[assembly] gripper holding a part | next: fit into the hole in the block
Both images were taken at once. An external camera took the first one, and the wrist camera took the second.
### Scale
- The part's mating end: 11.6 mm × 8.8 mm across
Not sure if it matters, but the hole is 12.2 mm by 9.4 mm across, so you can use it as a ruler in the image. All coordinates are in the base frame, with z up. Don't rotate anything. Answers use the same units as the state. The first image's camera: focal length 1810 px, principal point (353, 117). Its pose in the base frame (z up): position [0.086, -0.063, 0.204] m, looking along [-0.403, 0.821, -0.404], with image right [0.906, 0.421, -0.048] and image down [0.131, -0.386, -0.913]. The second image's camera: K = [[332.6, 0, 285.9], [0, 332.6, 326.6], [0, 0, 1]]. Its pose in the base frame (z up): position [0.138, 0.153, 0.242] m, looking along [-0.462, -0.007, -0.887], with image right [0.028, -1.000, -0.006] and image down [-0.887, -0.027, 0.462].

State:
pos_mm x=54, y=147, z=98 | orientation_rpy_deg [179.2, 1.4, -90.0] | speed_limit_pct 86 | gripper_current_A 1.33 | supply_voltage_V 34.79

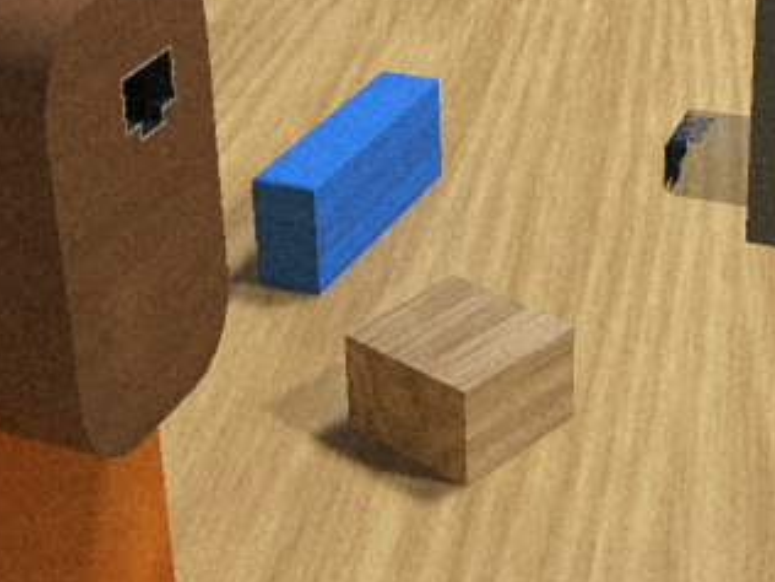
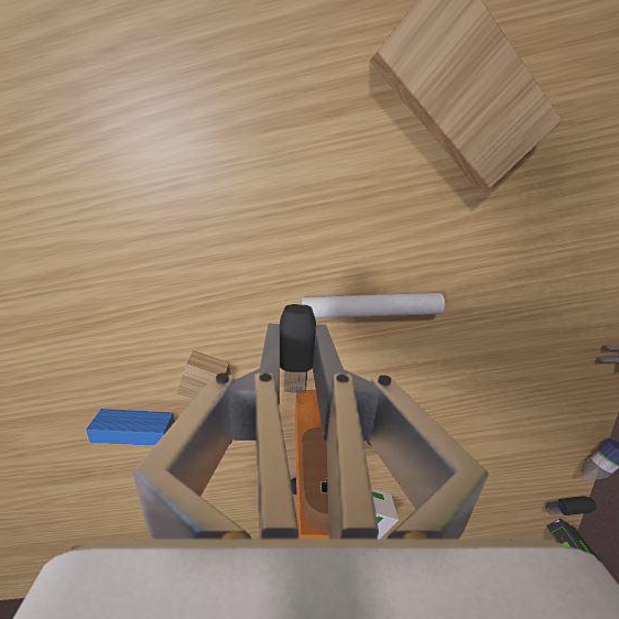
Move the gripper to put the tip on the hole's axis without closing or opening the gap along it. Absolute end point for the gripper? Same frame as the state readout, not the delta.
x=54, y=123, z=107
